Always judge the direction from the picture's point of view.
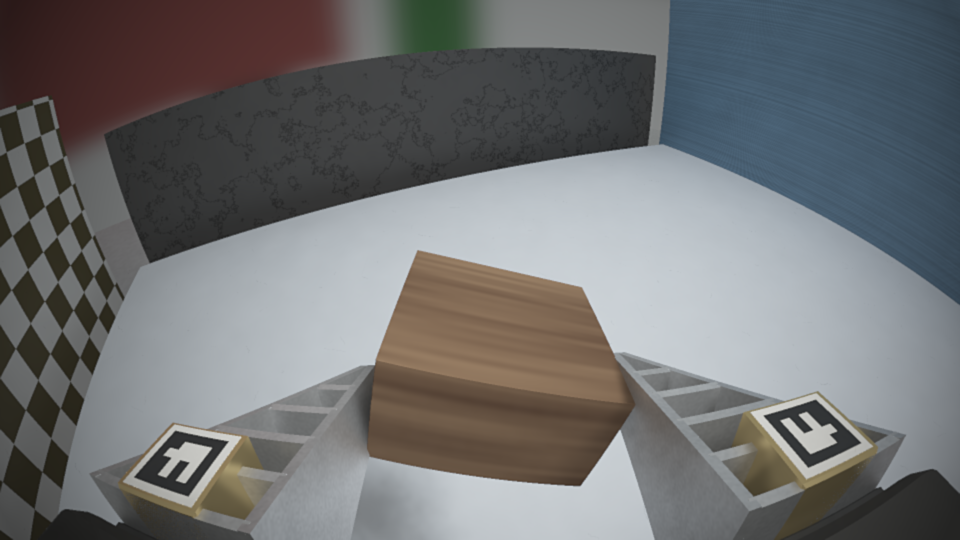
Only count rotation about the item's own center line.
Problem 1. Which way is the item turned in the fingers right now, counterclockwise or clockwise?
Clockwise
